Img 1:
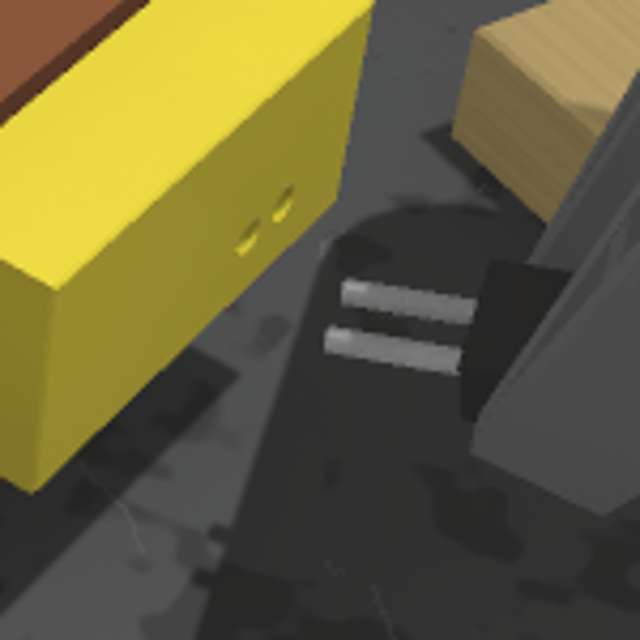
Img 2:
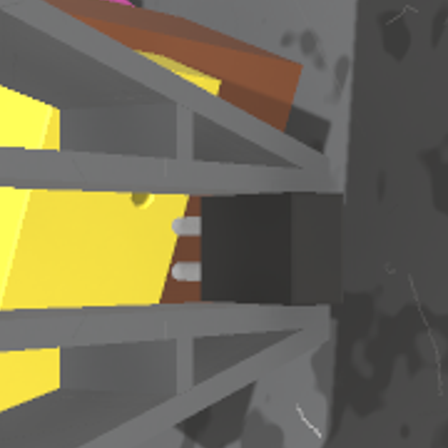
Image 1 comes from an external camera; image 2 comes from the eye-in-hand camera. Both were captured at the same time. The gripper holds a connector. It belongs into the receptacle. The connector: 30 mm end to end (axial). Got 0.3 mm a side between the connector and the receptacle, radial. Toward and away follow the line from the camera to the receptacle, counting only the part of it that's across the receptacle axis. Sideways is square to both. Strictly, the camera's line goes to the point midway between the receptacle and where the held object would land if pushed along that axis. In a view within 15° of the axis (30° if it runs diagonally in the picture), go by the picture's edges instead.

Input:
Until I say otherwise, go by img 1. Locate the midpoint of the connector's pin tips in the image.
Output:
[336, 315]

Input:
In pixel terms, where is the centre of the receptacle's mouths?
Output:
[266, 220]

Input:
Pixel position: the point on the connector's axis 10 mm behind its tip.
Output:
[467, 337]

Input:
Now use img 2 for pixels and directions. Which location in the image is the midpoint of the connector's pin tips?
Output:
[179, 248]

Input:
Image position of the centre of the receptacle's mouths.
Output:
[148, 174]

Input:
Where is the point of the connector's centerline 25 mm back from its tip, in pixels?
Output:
[293, 248]

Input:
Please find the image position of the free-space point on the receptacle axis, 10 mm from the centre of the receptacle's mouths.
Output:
[195, 199]

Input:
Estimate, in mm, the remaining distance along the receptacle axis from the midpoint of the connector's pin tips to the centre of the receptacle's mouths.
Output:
10.1 mm

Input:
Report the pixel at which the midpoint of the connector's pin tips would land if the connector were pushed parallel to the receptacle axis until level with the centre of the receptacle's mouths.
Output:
[133, 222]

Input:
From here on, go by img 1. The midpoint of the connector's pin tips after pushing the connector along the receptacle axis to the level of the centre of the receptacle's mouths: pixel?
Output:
[226, 255]

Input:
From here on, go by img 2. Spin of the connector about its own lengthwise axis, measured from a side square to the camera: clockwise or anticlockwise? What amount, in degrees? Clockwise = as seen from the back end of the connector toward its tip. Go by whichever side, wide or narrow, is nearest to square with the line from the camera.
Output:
0°

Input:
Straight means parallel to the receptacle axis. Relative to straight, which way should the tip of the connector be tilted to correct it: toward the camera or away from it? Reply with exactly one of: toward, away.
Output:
toward

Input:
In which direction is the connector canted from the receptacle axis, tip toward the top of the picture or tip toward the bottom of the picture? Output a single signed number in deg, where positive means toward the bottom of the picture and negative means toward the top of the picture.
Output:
+14

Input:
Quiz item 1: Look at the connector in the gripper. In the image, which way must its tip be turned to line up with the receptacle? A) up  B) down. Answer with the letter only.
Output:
A

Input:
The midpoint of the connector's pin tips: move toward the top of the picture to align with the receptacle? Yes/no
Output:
yes

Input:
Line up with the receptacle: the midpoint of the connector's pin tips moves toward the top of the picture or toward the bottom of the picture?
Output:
up

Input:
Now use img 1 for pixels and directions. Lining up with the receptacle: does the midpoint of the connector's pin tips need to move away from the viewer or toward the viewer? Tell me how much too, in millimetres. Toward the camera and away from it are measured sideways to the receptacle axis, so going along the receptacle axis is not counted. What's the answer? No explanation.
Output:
away, 4.3 mm

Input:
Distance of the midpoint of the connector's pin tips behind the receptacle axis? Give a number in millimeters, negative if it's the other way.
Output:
-4.3
